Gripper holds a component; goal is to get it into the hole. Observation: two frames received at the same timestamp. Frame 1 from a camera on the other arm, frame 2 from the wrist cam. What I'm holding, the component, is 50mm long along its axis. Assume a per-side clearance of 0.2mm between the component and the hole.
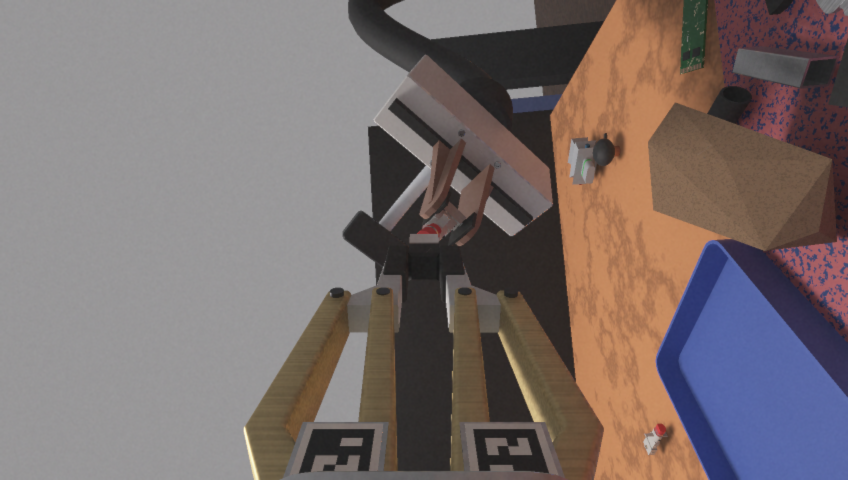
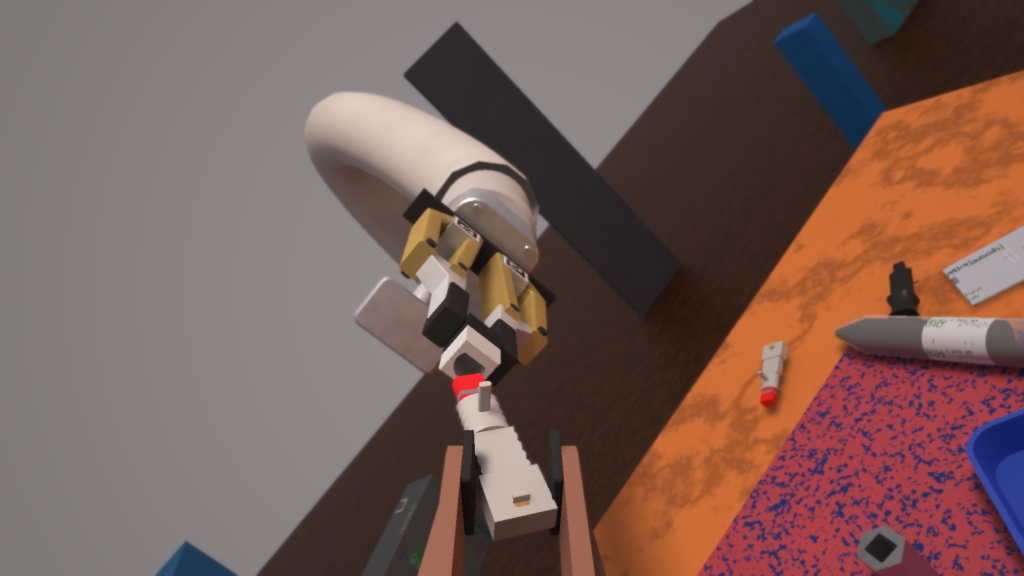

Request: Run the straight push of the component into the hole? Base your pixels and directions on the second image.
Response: No. Swing the component's back end 18 deg to the left and 12 deg nearer to the camera, pivoting on its tip. Roll it 39 deg clockwise, as seen from its back end. Then push it straight in.
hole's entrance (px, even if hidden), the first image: (424, 246)
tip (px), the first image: (424, 239)
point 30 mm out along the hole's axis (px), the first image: (424, 226)
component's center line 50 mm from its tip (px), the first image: (454, 213)
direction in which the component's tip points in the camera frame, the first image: [-0.37, 0.32, -0.87]
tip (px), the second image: (467, 381)
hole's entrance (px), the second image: (469, 366)
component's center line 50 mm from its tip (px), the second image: (525, 524)
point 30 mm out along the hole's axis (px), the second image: (463, 416)
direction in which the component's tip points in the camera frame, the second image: [-0.31, -0.49, 0.82]
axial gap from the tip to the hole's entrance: 10 mm
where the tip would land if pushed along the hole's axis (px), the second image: (469, 367)
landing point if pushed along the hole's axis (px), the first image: (424, 246)

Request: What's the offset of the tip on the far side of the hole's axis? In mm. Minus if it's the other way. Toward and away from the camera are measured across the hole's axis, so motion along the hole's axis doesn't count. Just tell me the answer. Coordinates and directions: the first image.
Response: 0
